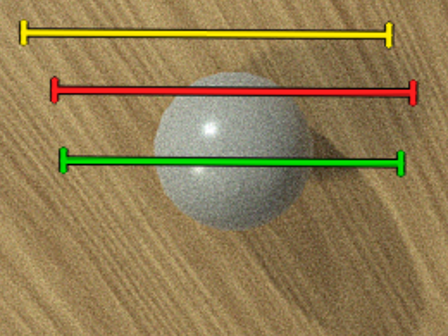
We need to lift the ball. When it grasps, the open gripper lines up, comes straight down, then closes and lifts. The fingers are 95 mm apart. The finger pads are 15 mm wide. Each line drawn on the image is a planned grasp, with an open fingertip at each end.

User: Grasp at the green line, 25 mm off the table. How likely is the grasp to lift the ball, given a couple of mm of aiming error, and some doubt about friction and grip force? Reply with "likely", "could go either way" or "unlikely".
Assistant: likely
